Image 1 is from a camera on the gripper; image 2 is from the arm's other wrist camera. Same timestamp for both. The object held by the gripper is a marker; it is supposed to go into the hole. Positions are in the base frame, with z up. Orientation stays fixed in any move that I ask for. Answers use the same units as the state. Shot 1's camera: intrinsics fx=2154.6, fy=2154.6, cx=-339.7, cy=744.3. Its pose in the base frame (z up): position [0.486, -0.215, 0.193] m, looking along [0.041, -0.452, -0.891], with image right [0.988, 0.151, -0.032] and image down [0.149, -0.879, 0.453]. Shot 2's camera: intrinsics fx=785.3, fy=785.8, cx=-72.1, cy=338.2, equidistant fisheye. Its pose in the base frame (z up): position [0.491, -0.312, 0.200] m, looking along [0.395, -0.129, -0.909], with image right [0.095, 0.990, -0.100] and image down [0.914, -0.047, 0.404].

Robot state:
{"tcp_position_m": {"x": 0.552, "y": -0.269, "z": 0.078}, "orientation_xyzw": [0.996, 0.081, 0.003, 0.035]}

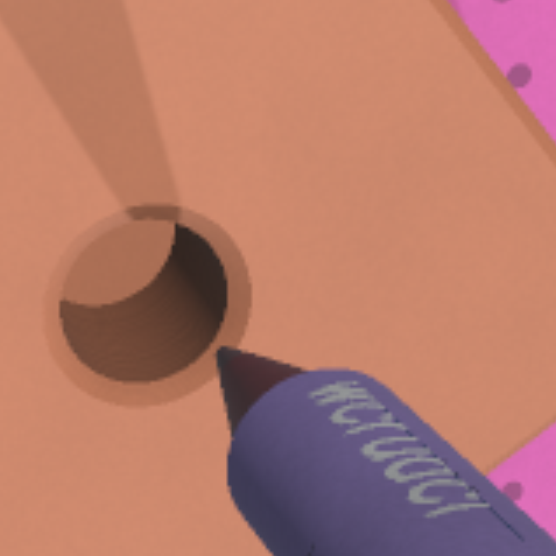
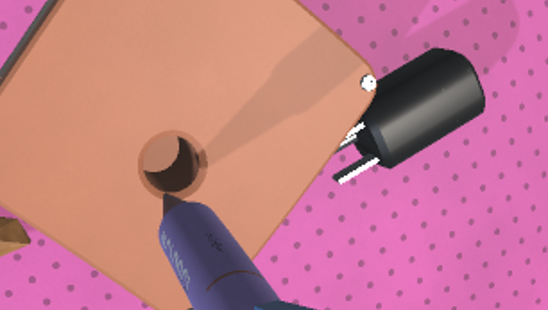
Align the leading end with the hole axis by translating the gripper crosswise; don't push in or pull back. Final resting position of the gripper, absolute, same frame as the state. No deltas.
{"x": 0.544, "y": -0.266, "z": 0.078}
